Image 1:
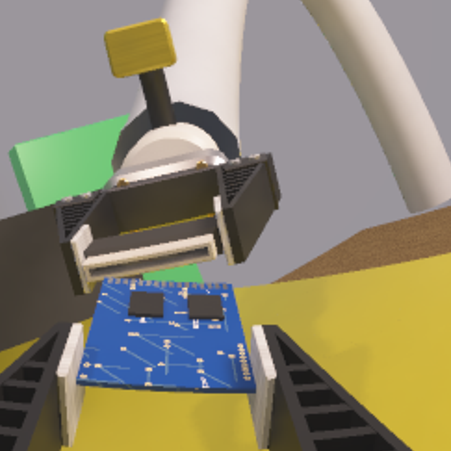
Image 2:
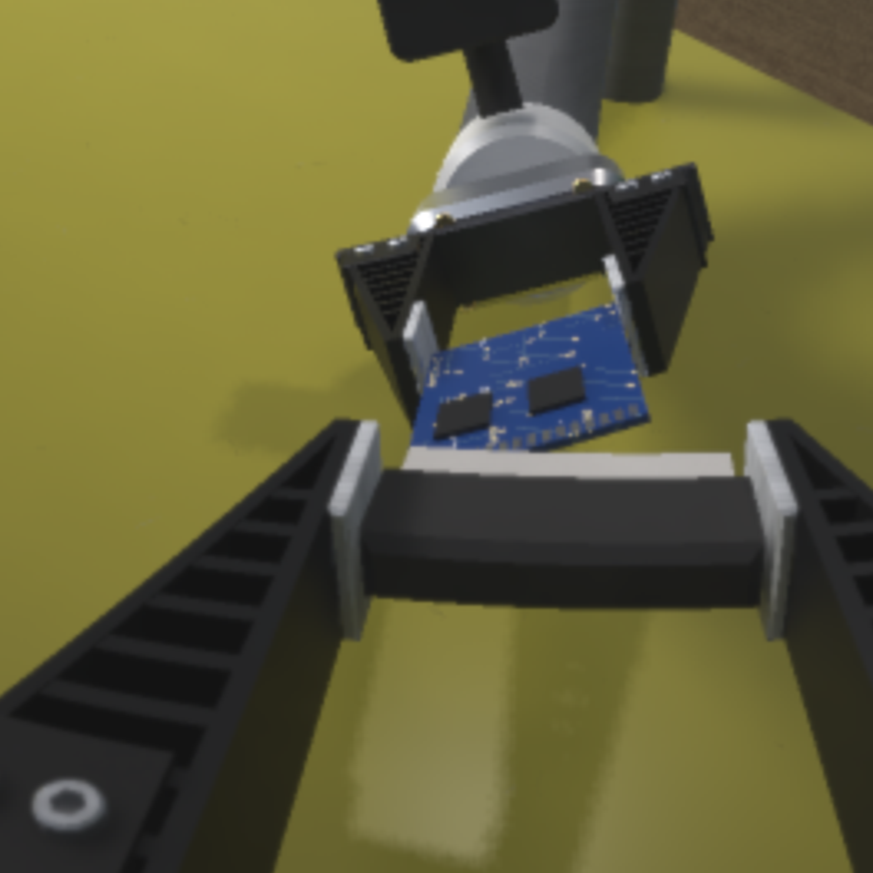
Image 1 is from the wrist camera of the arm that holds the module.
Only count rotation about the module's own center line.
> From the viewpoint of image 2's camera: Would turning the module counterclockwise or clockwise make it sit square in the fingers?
Clockwise
